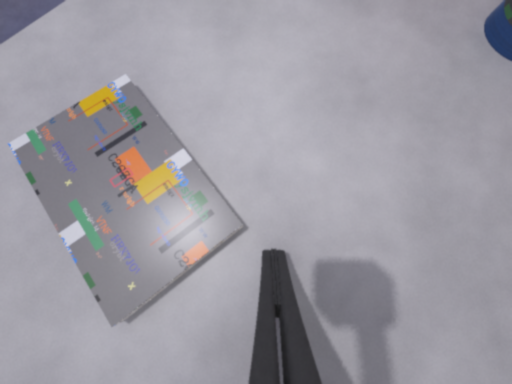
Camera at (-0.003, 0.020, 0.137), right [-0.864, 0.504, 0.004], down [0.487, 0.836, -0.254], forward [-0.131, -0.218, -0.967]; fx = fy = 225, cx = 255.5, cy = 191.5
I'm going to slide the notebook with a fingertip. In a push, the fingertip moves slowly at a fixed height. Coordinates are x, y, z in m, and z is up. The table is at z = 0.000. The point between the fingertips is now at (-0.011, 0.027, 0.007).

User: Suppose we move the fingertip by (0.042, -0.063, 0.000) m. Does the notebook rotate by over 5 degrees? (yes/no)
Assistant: no
